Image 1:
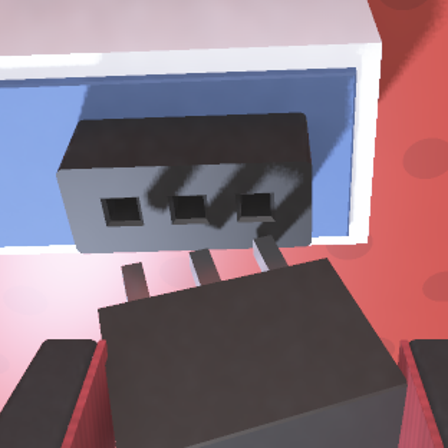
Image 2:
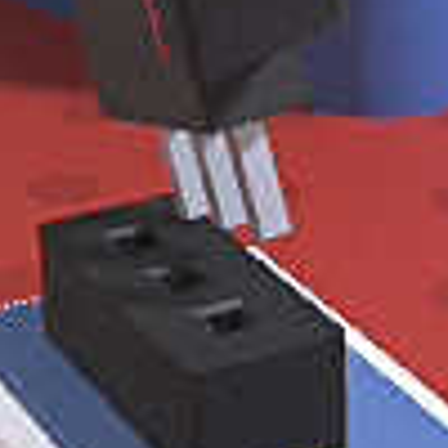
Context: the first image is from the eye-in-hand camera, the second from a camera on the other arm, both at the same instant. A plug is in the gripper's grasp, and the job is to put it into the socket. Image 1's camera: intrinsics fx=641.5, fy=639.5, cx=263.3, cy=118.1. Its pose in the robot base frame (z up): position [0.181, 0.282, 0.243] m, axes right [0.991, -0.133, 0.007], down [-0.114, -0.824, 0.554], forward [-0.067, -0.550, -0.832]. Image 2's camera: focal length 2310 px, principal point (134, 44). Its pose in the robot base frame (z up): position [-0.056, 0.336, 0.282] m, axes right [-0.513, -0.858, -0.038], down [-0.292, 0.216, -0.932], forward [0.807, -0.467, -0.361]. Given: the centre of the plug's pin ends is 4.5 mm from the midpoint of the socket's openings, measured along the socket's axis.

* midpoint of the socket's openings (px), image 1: (188, 210)
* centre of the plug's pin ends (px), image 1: (199, 257)
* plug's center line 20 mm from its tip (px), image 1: (228, 336)
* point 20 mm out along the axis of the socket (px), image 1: (177, 297)
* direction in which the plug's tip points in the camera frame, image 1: [-0.31, -0.42, 0.85]
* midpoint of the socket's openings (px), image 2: (183, 275)
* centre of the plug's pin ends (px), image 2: (232, 223)
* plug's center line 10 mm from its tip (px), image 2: (211, 144)
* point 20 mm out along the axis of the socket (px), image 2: (178, 122)
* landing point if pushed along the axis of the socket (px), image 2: (233, 256)
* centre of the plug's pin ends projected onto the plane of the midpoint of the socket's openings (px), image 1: (201, 240)
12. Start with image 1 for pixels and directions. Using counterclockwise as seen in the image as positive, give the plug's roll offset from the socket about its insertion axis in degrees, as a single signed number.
-3
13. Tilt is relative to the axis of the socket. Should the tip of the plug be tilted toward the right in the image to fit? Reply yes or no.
yes
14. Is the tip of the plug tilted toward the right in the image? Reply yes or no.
no
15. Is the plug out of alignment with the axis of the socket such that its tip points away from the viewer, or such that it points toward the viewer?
away
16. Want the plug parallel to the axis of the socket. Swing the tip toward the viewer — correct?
yes
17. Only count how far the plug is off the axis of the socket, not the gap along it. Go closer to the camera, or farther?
Closer.
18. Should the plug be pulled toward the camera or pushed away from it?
pulled
